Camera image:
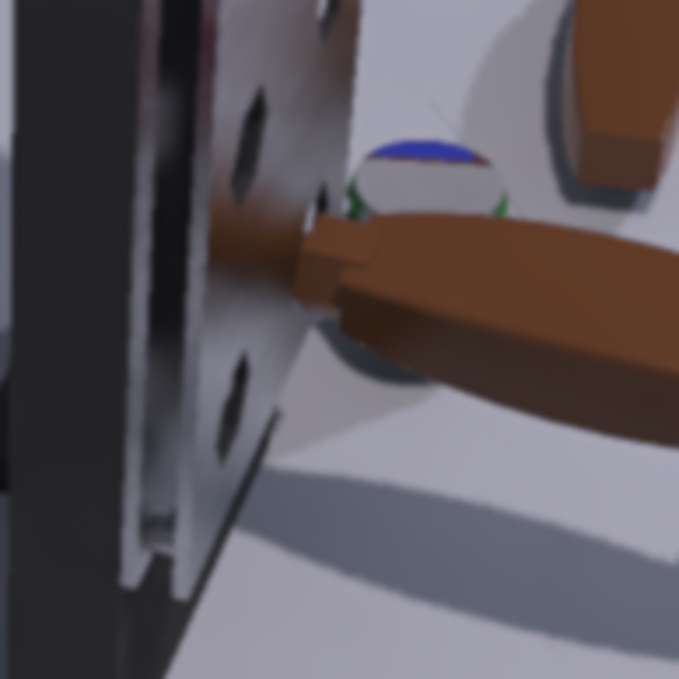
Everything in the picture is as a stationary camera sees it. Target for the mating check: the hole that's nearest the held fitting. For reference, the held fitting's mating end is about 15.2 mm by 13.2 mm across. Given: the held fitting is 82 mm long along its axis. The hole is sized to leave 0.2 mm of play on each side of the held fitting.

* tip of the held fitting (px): (309, 261)
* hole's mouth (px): (314, 236)
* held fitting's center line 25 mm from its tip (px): (473, 301)
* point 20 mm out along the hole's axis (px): (446, 264)
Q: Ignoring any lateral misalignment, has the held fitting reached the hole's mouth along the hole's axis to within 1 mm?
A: yes
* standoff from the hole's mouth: 0.6 mm
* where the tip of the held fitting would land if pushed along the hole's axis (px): (305, 260)
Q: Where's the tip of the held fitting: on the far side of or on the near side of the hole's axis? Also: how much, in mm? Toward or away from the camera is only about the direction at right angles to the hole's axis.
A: Can't tell exactly from this view: somewhere between 13.0 mm to the near side and 0.0 mm. A closer look or another angle would help.
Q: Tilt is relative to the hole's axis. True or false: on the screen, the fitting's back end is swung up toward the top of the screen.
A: False
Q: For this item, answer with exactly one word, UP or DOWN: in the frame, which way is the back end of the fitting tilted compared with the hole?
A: DOWN
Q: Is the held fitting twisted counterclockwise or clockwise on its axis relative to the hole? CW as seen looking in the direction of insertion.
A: counterclockwise
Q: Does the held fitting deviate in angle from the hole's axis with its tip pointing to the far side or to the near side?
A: far side
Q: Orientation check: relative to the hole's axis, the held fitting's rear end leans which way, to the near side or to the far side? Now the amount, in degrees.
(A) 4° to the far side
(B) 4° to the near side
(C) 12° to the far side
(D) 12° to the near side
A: B
